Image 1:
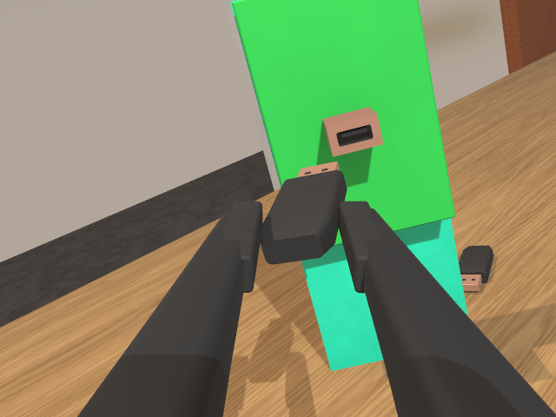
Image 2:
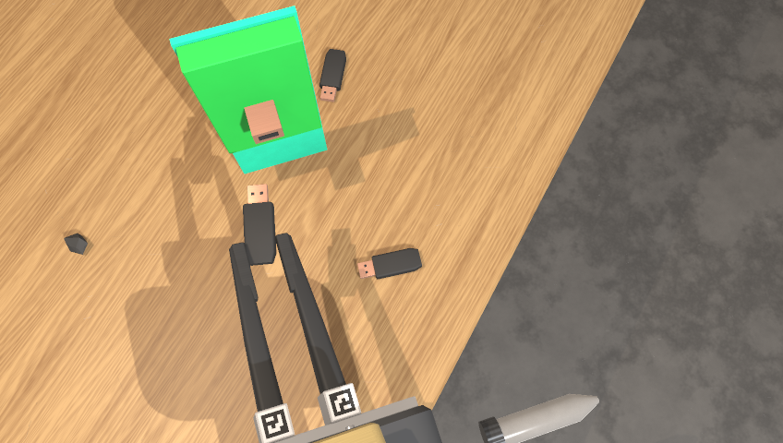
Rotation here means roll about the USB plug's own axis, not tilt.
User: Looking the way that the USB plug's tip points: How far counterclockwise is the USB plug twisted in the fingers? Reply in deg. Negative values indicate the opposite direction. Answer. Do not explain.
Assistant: 16

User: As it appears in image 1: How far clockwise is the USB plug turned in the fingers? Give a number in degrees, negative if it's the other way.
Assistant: -16
